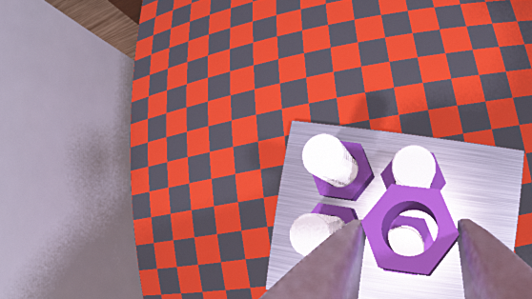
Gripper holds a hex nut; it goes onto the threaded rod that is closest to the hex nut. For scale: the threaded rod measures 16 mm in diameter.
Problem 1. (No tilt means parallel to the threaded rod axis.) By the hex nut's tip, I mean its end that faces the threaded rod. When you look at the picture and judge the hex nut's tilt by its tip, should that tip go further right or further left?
The tip should go further left.
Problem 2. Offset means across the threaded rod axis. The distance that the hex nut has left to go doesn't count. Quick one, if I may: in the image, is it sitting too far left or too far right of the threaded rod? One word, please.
right
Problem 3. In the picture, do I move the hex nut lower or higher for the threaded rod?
Move it lower in the picture.
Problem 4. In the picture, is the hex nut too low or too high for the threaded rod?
It's too high in the picture.
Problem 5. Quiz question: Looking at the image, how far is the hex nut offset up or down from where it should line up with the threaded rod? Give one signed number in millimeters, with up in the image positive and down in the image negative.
+5.0 mm
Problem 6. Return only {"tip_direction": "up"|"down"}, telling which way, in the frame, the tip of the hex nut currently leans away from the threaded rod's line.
{"tip_direction": "down"}
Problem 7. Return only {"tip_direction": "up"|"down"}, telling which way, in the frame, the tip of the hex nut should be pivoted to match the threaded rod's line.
{"tip_direction": "up"}
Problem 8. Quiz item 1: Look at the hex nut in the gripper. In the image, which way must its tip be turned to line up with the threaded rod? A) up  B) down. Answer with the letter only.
A
